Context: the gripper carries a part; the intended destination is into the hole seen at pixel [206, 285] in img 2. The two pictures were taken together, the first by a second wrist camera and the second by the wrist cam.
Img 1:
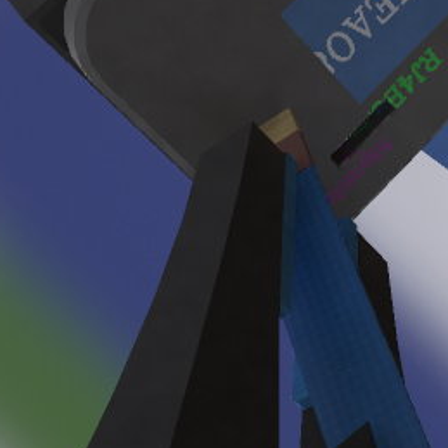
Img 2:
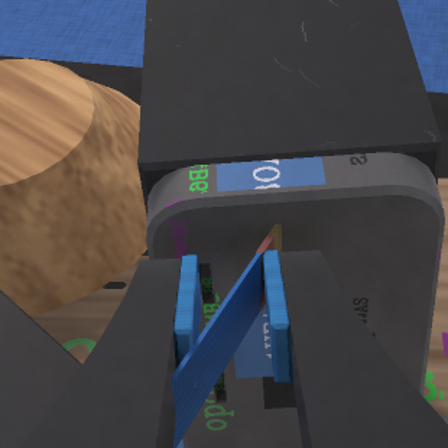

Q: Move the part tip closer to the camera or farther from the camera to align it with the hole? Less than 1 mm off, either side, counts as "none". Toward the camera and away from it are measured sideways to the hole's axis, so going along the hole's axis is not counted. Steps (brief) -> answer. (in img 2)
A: Img 2: leading end at [278, 252], hole at [206, 285]
Img 1: leading end at [258, 130], hole at [363, 132]
Let g be the gap along the axis, d the offset away from img 2's camera, and s the offset to the right in img 2
s ≈ 12.5 mm
In img 2 it looks -5.1 mm out along the axis: 0.78 g + 0.62 d - 0.03 s = -5.1
In img 1 it looks 7.2 mm across the axis (down is positive): -0.97 d - 0.24 s = 7.2
Solving: g = 2.3 mm, d = -10.5 mm
So: farther
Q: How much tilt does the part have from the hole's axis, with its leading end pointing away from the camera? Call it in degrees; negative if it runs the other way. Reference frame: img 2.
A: +21
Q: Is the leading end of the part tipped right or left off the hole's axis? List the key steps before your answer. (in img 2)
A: Leading end at [278, 252]
30 mm back along its center line: [212, 353]
If it were straight, that would be at [294, 416]
The difference has a component of 78.5 px left
At about 7.2 px/mm, that's 78.5 / 7.2 = 10.9 mm
Its back end leans asin(10.9 / 30) = 21° that way, so its leading end points right
So: right
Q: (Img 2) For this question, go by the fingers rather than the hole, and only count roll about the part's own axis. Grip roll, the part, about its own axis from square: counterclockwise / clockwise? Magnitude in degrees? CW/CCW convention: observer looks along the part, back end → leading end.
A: 4° clockwise
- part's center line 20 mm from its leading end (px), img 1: [303, 249]
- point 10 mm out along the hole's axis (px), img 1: [395, 153]
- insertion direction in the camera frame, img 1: [-0.38, -0.26, 0.89]
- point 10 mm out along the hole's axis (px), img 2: [207, 333]
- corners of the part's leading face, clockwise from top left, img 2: [275, 223], [282, 225], [280, 280], [274, 278]
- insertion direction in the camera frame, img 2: [-0.01, -0.65, 0.76]
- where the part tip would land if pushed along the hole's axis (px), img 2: [277, 241]
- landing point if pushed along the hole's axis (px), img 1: [252, 126]
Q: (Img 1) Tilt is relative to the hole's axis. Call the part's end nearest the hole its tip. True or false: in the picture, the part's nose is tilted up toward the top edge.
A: True
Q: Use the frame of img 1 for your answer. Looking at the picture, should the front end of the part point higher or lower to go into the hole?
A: lower
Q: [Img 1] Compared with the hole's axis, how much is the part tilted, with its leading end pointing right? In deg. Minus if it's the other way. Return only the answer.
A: +1
